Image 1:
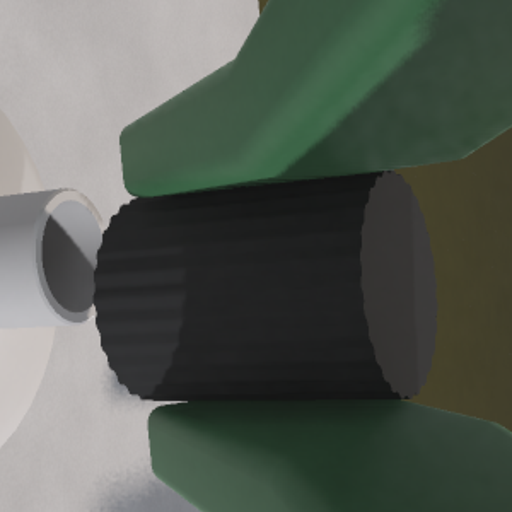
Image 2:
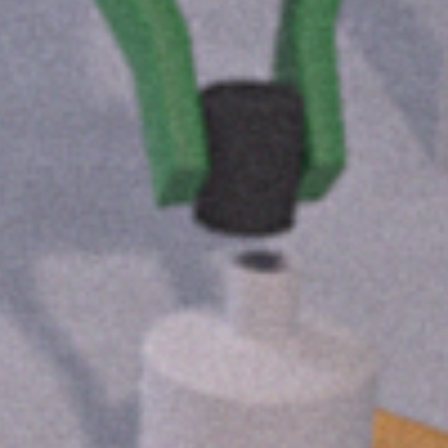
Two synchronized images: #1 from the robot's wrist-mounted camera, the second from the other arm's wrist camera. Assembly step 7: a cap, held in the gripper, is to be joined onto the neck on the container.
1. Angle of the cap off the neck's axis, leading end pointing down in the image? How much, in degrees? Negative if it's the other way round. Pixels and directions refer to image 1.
0
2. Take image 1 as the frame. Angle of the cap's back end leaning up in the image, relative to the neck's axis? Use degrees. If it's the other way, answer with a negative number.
0
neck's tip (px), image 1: [75, 256]
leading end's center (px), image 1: [149, 298]
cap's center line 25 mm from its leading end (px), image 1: [392, 283]
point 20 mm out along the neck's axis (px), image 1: [248, 241]
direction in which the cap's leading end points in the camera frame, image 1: [-0.85, 0.10, 0.51]
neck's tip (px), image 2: [266, 262]
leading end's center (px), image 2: [244, 220]
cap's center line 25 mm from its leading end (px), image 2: [251, 97]
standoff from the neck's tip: 8.8 mm
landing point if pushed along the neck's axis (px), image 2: [241, 262]
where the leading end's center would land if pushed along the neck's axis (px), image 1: [76, 302]
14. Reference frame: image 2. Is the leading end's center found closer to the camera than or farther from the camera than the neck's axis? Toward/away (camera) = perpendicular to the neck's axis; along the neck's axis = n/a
closer
